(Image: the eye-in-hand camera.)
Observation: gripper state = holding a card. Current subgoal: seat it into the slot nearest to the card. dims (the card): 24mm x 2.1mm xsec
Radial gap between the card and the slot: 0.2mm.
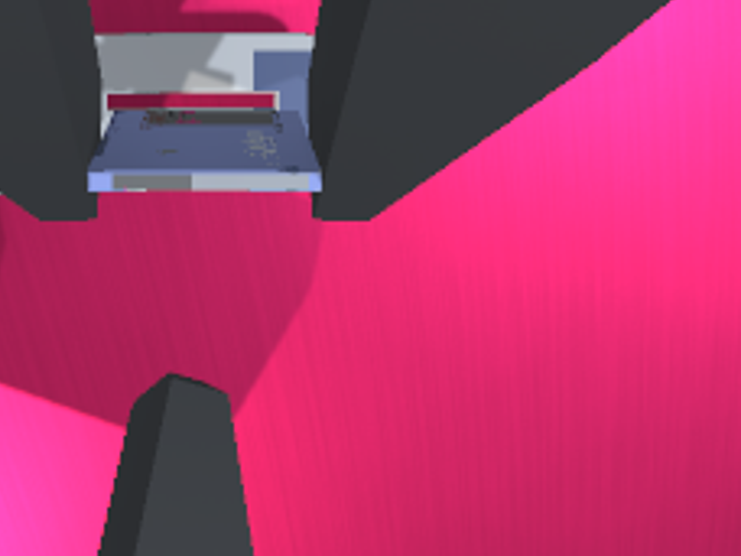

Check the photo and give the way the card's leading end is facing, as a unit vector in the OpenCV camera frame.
[0.01, -0.43, 0.91]

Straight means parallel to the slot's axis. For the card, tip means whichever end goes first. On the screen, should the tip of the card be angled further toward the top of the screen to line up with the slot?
Yes

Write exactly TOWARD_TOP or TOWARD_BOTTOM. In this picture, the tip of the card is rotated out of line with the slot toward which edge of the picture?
TOWARD_BOTTOM

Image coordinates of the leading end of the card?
(206, 117)

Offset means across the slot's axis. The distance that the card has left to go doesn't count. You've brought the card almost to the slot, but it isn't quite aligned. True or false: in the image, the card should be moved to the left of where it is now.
True

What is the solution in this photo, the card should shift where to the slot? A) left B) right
A

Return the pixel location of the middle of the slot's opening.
(191, 102)

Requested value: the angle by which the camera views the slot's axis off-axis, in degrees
15°

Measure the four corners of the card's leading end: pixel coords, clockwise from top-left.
(114, 110), (298, 110), (297, 126), (114, 126)

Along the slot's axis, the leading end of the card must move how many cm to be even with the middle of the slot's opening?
1.5 cm

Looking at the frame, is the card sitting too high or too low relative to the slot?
Too high

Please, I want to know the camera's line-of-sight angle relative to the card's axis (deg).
12°

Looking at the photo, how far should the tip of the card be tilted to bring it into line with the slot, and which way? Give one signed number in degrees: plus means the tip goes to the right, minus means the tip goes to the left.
-2°

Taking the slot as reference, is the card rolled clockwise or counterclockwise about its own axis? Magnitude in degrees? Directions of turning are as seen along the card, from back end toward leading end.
0°

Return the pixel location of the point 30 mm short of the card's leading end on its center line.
(204, 176)

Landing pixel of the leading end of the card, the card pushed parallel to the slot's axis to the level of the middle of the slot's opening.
(203, 89)
